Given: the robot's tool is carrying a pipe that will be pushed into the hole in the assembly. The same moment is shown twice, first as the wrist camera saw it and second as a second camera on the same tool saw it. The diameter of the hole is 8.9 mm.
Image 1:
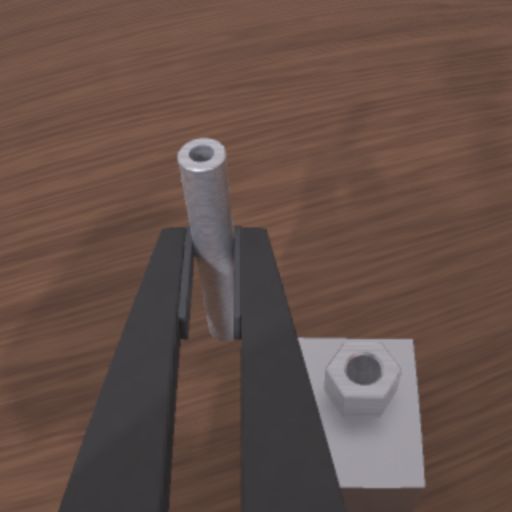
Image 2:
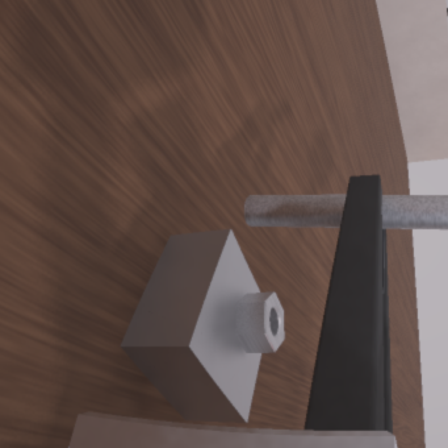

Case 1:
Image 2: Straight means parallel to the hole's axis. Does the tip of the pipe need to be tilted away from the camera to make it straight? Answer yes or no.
no

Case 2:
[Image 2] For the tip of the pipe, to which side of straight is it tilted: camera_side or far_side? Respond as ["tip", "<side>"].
["tip", "far_side"]

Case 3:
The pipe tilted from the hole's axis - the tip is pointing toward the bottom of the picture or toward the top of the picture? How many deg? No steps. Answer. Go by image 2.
7° up

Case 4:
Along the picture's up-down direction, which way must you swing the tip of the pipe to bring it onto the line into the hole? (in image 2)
Downward

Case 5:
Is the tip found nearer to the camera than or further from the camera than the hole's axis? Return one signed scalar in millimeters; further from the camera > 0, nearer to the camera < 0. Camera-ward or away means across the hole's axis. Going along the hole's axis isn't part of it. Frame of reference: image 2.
-16.9

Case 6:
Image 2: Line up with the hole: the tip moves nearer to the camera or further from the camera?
Further

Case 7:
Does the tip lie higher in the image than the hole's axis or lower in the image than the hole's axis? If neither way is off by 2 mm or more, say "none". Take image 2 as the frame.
Higher

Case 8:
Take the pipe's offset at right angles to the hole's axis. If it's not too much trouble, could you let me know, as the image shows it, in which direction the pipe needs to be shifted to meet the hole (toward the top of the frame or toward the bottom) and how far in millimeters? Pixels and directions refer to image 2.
Toward the bottom of the frame, 33.1 mm

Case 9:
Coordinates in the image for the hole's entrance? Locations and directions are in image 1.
(364, 368)

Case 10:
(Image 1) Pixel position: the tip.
(225, 326)

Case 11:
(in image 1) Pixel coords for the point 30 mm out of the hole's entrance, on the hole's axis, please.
(375, 287)

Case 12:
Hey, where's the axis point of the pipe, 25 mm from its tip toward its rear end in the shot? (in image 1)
(217, 270)

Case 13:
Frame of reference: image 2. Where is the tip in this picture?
(251, 210)

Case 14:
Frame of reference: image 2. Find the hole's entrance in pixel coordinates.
(275, 321)

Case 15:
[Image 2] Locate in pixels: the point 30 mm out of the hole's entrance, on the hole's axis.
(370, 315)

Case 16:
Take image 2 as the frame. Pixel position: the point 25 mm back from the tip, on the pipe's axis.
(336, 211)

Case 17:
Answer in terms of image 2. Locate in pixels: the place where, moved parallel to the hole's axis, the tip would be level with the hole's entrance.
(245, 211)

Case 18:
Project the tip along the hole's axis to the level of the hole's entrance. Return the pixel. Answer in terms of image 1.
(226, 330)
